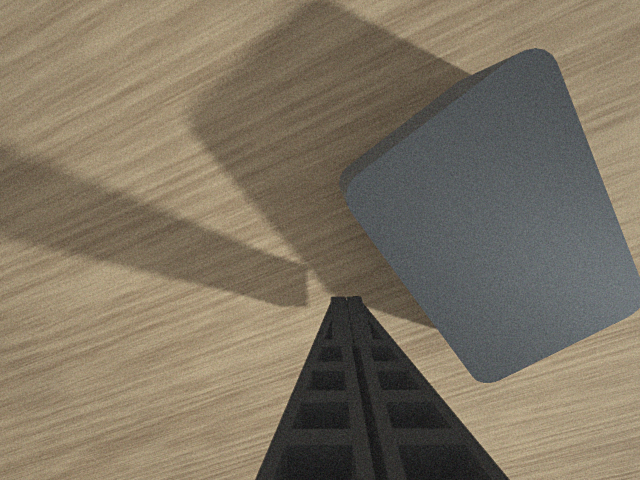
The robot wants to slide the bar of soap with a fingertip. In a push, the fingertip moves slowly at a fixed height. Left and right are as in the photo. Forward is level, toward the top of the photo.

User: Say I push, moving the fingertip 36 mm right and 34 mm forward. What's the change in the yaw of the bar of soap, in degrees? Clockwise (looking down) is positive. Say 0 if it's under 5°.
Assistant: 19
